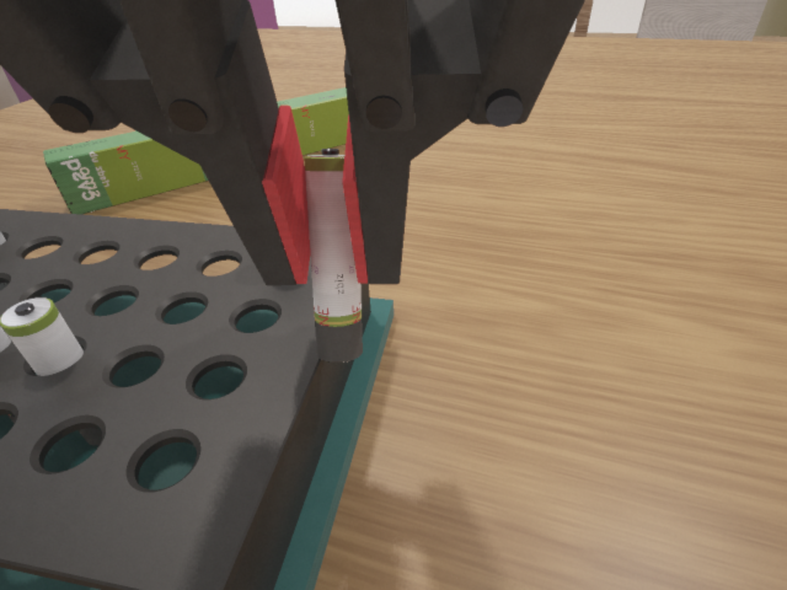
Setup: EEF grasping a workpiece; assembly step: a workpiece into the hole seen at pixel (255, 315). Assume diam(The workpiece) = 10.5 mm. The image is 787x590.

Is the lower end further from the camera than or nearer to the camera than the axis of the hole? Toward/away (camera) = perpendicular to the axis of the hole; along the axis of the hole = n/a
nearer
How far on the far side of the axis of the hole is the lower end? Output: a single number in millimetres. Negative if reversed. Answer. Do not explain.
-22.9
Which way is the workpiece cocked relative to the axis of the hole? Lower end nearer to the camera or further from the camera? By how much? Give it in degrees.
19.3° nearer
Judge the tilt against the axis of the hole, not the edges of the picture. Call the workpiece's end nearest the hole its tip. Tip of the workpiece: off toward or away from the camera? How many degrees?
Toward, 19.3°
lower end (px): (339, 353)
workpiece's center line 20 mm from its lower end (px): (336, 269)
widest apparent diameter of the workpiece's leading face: 44 px
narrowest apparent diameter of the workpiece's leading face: 19 px
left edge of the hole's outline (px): (233, 320)
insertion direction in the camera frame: [0.03, 0.79, 0.62]
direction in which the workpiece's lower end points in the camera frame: [0.01, 0.95, 0.30]
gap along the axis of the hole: 1.8 mm
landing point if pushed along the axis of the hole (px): (340, 359)
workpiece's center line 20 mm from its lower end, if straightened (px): (329, 284)
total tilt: 20.6°
